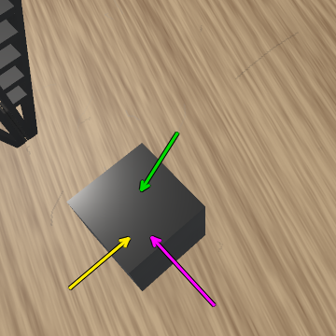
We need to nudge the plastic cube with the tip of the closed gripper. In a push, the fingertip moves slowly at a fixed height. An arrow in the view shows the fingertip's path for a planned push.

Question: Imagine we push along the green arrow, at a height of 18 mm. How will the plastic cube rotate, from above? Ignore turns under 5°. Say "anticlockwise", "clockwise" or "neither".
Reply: anticlockwise
